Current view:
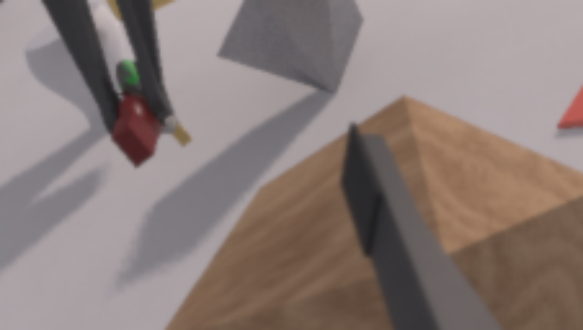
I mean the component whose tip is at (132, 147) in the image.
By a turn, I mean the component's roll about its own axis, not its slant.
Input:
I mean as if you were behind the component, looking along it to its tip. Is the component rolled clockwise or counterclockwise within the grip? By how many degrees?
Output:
Clockwise, 11 degrees
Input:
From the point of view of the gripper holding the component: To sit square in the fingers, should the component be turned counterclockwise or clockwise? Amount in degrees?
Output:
Counterclockwise, 11 degrees
